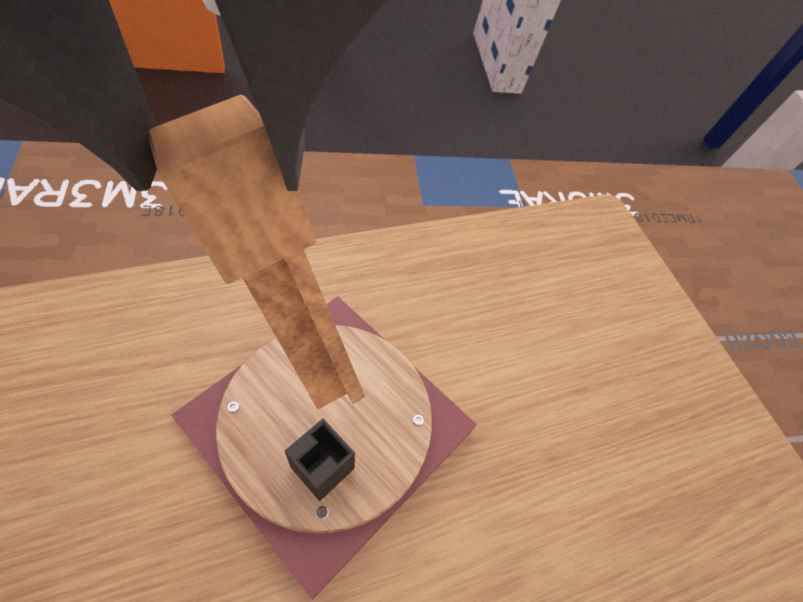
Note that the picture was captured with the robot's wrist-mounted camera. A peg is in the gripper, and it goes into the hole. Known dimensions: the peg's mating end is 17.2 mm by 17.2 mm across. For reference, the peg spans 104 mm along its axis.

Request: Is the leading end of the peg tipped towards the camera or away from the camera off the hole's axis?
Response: Towards

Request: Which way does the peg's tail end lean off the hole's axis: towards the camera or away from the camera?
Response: Away

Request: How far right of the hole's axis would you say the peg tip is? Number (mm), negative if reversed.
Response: 8.9

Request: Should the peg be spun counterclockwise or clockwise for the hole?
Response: Counterclockwise

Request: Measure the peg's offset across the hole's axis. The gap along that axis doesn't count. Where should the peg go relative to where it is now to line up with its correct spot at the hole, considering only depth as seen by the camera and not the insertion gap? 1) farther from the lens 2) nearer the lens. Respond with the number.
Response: 2

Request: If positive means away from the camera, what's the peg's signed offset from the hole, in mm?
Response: +3.5 mm

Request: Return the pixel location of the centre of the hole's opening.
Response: (319, 451)

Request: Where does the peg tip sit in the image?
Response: (335, 391)

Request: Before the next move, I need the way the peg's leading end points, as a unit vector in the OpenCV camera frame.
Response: [0.18, 0.68, 0.71]

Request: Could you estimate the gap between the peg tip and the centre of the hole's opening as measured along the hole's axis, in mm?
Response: 56.5

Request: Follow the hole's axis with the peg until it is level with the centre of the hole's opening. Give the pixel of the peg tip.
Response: (338, 441)

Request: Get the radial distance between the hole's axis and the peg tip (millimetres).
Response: 9.6
